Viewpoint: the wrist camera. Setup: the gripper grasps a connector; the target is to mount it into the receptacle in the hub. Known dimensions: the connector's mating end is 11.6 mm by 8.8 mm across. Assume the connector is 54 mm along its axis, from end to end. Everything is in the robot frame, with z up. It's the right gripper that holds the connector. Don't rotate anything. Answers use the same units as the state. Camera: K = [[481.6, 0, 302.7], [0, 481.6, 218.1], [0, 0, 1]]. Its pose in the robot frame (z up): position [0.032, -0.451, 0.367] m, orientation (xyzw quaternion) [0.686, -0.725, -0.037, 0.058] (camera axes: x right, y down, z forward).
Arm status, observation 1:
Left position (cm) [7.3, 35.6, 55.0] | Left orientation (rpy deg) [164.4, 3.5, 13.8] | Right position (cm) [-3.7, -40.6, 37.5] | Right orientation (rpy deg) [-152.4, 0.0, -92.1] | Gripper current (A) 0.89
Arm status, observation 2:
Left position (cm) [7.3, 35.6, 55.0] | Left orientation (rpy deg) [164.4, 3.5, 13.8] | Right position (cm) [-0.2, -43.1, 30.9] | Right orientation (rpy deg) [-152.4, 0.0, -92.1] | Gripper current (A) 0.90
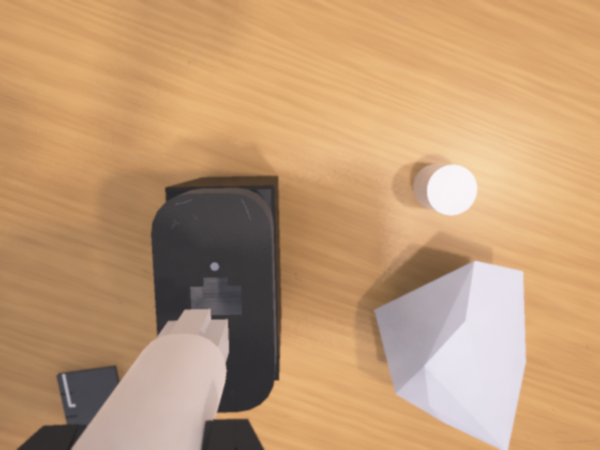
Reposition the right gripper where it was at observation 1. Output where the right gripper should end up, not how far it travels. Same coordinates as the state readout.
[-3.7, -40.6, 37.5]

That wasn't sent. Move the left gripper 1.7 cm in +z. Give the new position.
[7.3, 35.6, 56.7]

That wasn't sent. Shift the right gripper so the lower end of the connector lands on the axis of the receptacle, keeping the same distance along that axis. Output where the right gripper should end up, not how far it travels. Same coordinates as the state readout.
[-0.2, -43.1, 30.9]
